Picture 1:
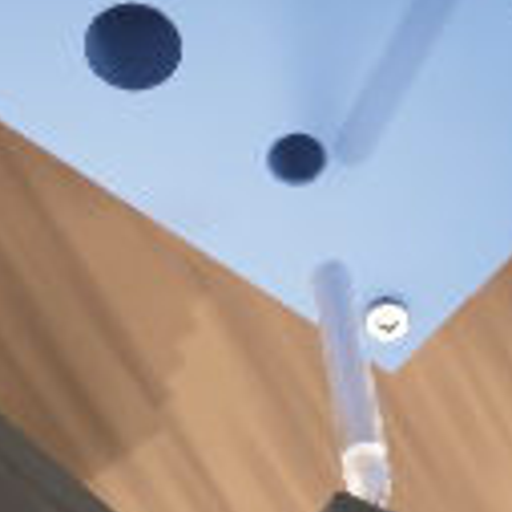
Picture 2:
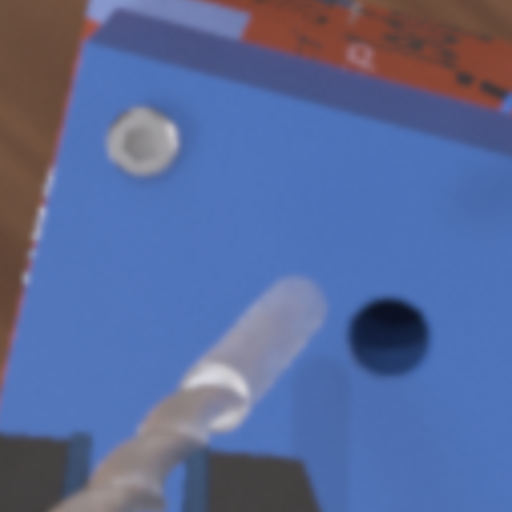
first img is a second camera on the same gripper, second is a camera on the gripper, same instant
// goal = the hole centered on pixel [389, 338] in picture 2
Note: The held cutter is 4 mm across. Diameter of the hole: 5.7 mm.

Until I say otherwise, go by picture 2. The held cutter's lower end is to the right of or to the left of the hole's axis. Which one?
Left
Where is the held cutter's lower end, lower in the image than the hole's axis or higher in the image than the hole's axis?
Higher
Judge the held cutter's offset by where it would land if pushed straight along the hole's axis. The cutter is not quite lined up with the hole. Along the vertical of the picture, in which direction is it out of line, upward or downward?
Upward
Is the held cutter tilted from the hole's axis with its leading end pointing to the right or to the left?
Right
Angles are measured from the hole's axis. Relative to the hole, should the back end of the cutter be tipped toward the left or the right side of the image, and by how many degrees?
Toward the right side, 6 degrees
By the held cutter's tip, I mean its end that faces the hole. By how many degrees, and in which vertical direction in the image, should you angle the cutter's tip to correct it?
3° up
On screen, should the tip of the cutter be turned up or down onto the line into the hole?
up
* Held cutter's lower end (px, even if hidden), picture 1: (330, 274)
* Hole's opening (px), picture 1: (296, 159)
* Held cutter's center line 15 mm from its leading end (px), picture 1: (349, 376)
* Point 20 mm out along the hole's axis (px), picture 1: (302, 270)
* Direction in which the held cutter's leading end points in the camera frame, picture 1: [-0.14, -0.58, 0.80]
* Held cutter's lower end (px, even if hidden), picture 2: (297, 305)
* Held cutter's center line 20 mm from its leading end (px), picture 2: (233, 375)
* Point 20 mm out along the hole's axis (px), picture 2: (375, 422)
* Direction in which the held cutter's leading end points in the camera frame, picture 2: [0.15, -0.24, 0.96]
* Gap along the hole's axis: 10.5 mm
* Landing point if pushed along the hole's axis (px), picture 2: (308, 267)
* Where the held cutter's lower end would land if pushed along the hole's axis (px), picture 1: (326, 216)
